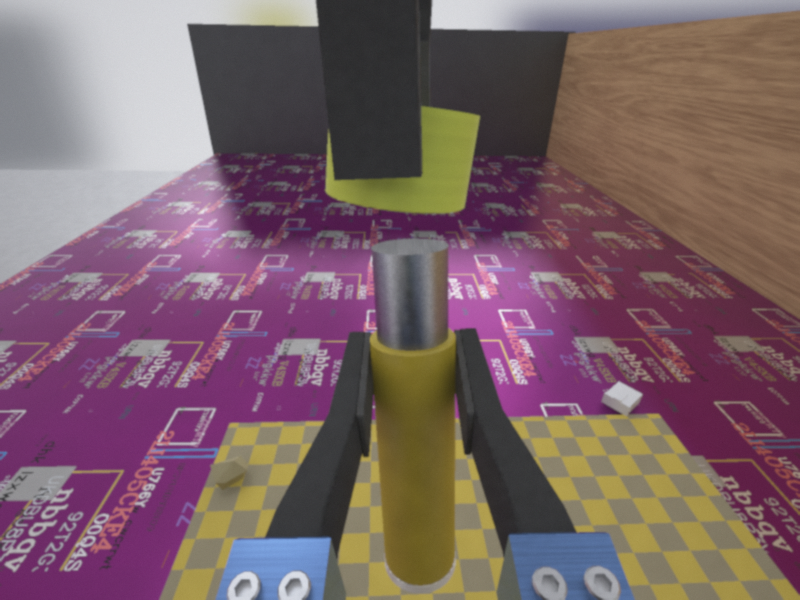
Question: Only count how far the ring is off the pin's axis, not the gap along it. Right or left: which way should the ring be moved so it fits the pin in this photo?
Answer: right

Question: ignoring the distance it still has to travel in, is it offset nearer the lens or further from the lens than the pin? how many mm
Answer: nearer the lens, 4.4 mm

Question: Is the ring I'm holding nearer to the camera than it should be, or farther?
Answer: It's nearer than it should be.

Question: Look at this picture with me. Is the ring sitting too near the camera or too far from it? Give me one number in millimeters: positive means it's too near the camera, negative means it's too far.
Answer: +4.4 mm

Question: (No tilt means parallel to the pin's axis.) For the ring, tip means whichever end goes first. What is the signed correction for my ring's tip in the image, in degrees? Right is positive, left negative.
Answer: 9°

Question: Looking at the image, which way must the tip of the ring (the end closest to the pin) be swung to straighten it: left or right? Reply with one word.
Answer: right

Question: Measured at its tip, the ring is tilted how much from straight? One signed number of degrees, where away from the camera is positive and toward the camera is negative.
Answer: +4°

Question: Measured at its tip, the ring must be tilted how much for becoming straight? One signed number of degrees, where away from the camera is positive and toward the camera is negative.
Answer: -4°
